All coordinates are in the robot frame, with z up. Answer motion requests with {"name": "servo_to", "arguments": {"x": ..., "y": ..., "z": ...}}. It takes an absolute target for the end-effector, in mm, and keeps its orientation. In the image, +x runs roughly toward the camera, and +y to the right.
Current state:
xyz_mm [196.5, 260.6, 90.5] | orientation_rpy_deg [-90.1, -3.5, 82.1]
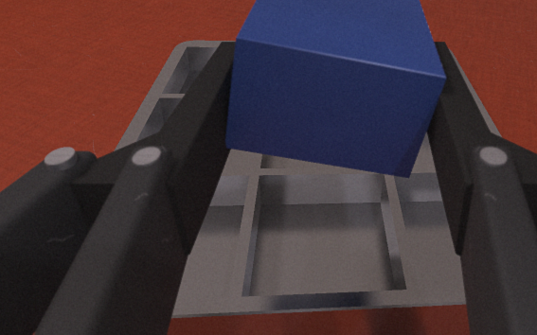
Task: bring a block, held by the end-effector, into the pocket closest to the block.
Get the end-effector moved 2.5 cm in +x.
{"name": "servo_to", "arguments": {"x": 221.5, "y": 260.6, "z": 90.5}}
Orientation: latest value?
[-90.1, -3.5, 82.1]
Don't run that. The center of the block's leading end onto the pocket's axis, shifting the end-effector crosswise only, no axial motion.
{"name": "servo_to", "arguments": {"x": 188.9, "y": 262.6, "z": 90.5}}
